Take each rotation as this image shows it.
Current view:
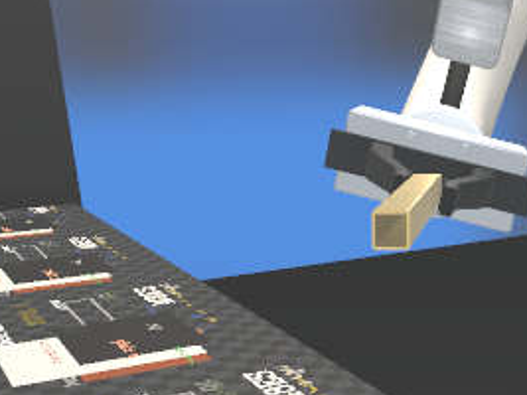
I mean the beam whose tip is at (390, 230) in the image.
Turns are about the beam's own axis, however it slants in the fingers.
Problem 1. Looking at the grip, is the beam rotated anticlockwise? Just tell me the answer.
yes

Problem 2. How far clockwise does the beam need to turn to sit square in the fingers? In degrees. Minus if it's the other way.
14.0
